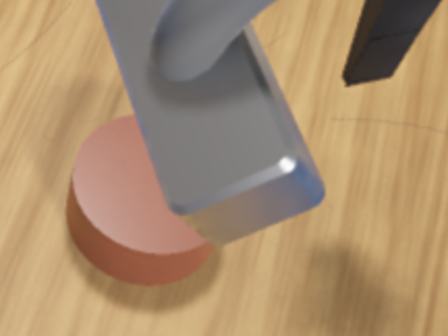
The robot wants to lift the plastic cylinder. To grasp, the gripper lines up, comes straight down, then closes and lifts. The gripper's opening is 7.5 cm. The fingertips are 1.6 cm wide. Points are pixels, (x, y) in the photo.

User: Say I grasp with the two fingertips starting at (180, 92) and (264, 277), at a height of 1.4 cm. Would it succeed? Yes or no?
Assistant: No
